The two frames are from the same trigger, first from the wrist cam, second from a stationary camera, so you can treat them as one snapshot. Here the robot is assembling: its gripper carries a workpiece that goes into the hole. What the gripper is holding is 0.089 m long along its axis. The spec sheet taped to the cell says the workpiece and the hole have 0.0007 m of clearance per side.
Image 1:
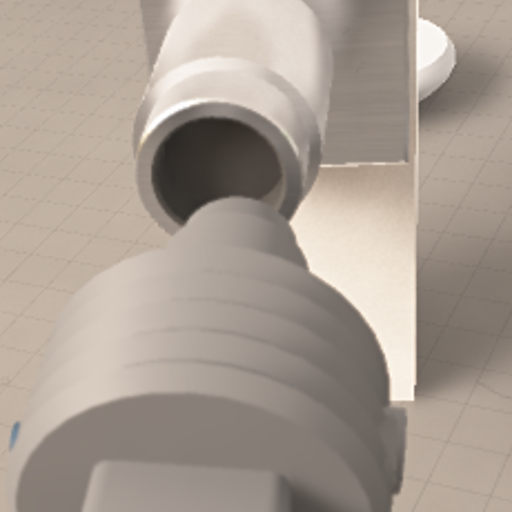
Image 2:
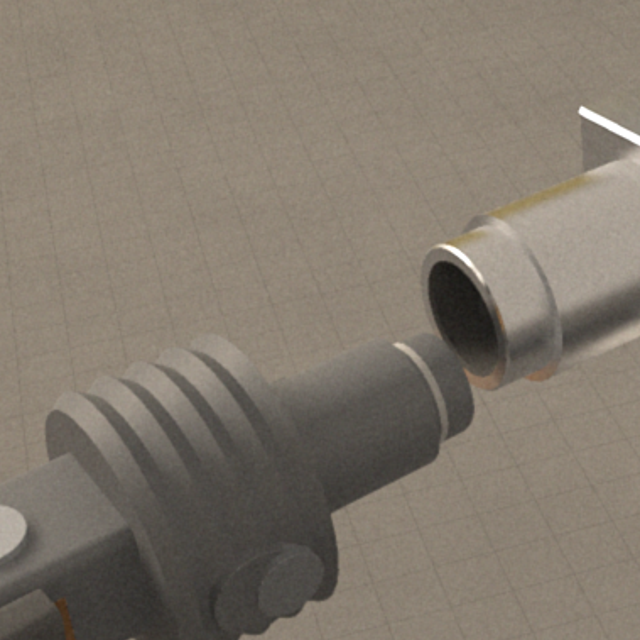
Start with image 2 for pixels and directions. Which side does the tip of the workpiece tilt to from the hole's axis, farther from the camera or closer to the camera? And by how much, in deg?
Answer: 1° farther
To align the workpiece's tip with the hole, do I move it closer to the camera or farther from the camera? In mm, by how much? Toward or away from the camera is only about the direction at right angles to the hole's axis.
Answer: 2.1 mm closer
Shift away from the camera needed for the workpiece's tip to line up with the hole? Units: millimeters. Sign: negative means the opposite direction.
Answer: -2.1
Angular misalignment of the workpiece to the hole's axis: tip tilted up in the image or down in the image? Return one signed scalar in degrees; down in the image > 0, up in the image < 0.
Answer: -1
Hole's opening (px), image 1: (218, 180)
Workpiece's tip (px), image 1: (239, 246)
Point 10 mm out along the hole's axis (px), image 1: (209, 214)
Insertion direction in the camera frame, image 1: [0.15, -0.69, 0.71]
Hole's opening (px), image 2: (462, 319)
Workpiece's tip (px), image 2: (444, 380)
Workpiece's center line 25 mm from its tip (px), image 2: (316, 441)
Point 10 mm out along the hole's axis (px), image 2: (412, 340)
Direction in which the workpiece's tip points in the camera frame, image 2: [0.78, -0.37, 0.50]
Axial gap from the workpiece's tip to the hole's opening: 6.7 mm
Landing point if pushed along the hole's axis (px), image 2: (477, 365)
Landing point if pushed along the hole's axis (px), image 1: (244, 223)
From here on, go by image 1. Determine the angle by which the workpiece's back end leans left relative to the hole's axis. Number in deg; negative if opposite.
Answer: -1
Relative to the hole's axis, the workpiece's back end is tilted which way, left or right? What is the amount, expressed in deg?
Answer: 1° right
